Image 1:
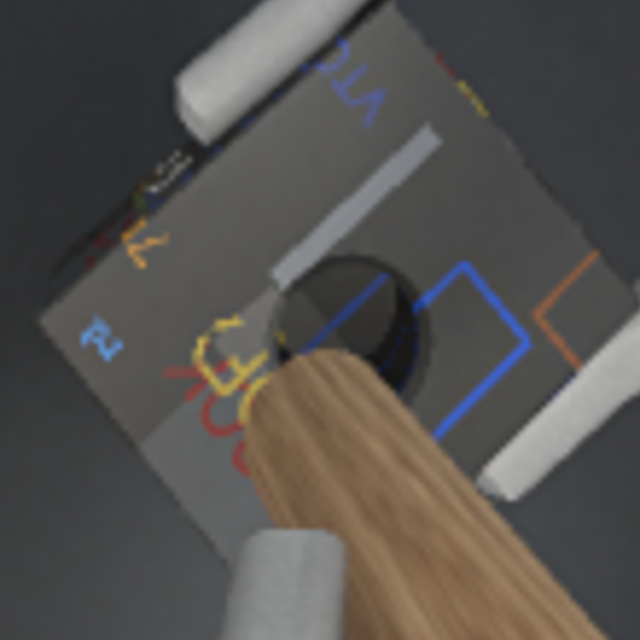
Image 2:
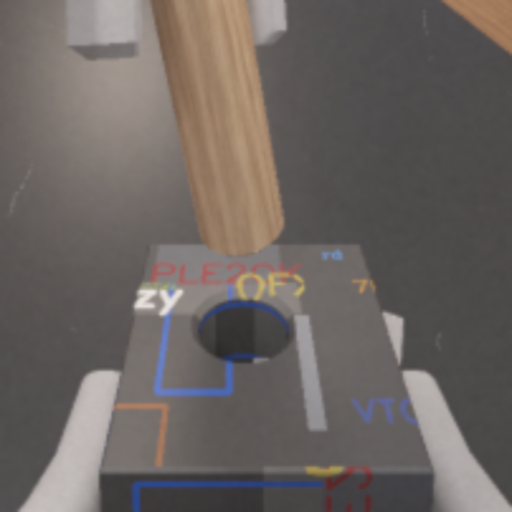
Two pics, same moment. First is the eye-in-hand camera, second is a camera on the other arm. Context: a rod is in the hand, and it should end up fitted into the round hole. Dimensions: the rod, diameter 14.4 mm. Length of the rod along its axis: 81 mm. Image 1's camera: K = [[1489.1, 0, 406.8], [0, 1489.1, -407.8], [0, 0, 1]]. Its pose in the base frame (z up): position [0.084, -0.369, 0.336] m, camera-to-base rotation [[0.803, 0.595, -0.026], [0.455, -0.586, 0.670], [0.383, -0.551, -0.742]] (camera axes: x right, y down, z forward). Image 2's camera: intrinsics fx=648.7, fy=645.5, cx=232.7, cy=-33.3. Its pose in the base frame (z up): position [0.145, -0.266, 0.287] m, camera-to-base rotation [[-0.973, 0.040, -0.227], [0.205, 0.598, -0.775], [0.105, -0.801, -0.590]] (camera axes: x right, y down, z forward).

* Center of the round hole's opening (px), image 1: (349, 344)
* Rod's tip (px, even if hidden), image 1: (313, 424)
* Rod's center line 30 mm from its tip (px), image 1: (414, 571)
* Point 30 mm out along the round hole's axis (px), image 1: (383, 439)
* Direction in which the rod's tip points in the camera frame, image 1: [-0.31, 0.15, 0.94]
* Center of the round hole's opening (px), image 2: (243, 322)
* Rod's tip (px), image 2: (243, 235)
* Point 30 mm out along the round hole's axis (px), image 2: (244, 153)
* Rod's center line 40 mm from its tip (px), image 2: (201, 18)
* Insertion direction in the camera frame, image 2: [0.00, 0.99, 0.17]
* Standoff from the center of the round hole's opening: 12 mm
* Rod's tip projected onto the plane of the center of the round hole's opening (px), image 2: (243, 298)
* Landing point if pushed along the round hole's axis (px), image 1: (304, 386)
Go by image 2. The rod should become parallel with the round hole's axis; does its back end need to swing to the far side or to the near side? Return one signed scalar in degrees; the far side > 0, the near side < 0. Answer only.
+6
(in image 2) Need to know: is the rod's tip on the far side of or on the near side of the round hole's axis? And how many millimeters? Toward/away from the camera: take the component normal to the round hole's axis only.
Far side, 6 mm
